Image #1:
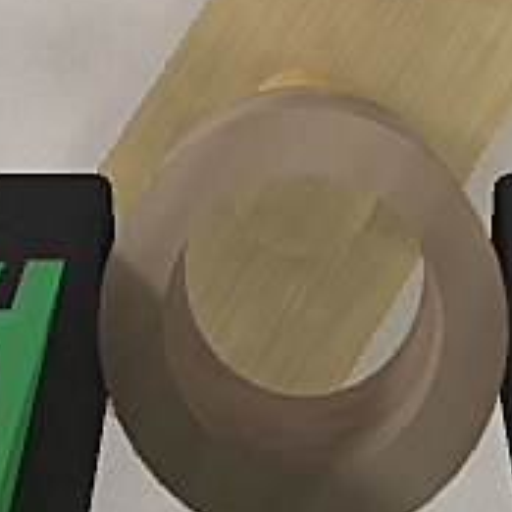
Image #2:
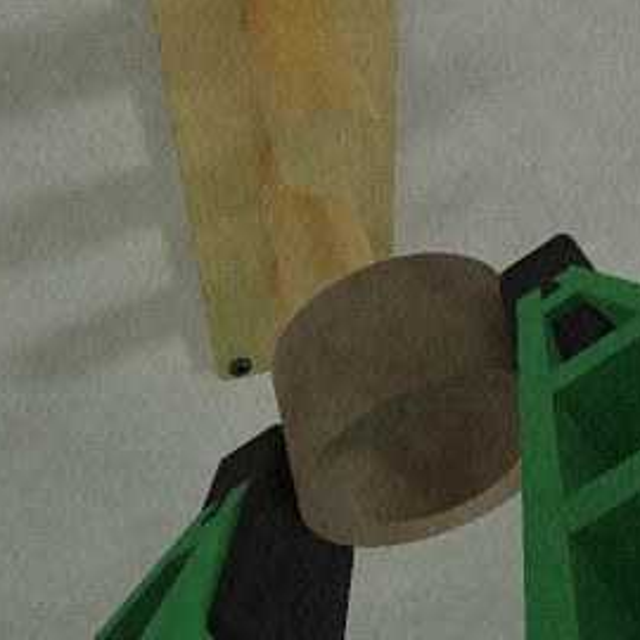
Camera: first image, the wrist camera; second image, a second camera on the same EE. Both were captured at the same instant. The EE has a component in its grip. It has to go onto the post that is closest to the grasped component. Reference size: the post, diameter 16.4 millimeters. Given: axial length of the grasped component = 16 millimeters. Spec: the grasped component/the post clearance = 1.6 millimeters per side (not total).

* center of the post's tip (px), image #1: (303, 176)
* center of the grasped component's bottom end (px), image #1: (303, 266)
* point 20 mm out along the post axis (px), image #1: (304, 212)
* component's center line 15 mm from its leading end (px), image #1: (302, 318)
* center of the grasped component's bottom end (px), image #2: (395, 341)
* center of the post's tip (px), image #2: (333, 153)
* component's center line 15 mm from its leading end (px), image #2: (437, 459)
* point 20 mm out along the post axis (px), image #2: (368, 253)
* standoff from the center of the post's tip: 35 mm
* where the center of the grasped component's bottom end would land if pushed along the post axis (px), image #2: (328, 148)
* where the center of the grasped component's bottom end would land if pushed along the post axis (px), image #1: (303, 189)
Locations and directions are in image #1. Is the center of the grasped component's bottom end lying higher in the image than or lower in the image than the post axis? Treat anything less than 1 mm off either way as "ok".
lower
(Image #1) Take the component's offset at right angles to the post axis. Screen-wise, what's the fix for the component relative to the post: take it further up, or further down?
Take it further up on the screen.
